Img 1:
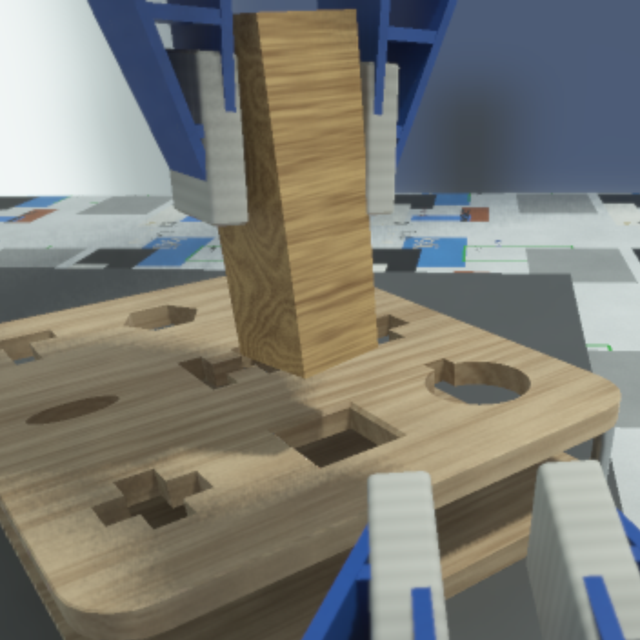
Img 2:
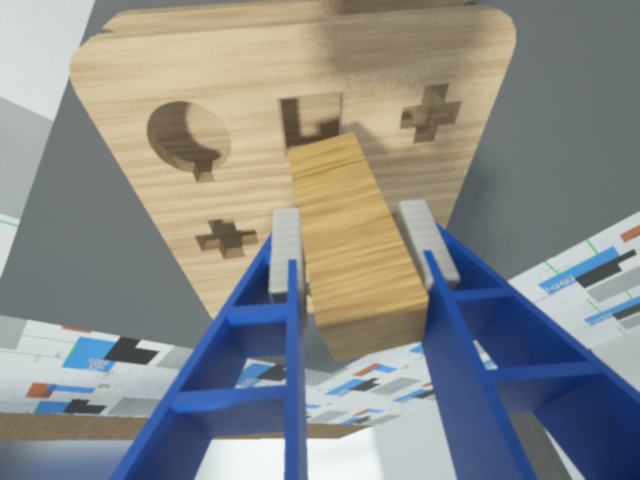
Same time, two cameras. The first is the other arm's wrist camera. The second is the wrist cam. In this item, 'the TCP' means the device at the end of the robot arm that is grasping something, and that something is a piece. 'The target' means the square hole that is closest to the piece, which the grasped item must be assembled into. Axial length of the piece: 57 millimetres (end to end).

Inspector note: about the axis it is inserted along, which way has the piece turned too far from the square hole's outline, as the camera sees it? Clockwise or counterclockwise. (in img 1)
counterclockwise
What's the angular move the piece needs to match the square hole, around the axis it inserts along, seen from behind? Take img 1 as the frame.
10 degrees clockwise
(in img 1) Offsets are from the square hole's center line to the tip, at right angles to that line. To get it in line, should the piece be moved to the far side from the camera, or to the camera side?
To the camera side, 3.6 mm.
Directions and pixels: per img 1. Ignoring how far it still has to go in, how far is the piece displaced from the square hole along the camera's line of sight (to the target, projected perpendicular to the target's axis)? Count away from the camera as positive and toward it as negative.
+3.6 mm
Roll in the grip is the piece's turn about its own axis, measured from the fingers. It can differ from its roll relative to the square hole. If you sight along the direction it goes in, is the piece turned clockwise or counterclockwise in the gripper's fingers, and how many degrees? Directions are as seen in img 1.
Counterclockwise, 10 degrees
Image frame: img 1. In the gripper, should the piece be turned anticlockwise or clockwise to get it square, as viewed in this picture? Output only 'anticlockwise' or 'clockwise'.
clockwise
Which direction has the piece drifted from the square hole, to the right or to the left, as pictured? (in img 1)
It has drifted to the left.
